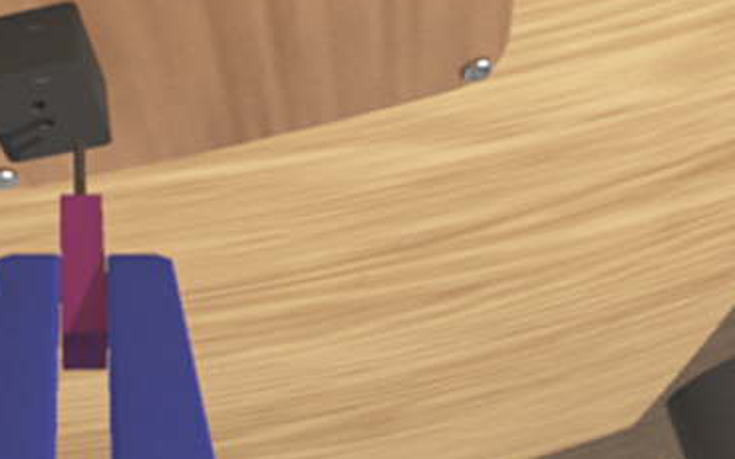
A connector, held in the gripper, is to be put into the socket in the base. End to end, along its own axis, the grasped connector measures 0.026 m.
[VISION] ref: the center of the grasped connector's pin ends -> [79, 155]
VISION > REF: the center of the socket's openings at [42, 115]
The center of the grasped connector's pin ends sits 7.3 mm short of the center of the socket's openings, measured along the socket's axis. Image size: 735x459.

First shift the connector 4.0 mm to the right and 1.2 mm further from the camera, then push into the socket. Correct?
No. That move goes the wrong way. Swing the connector's back end 2° to the right and 6° further from the camera, pivoting on its tip. Roll it 15° anticlockwise, as seen from its back end. Shift the connector 4.0 mm to the left and 1.2 mm further from the camera. Then slide it straight in.

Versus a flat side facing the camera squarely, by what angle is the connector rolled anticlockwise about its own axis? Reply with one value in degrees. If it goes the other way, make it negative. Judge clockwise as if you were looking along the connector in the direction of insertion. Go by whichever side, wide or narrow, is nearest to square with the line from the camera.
-1
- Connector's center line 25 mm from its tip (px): [84, 341]
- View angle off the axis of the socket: 52°
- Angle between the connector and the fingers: 9°
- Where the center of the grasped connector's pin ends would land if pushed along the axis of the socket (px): [75, 107]
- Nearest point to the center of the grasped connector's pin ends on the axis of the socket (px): [44, 163]
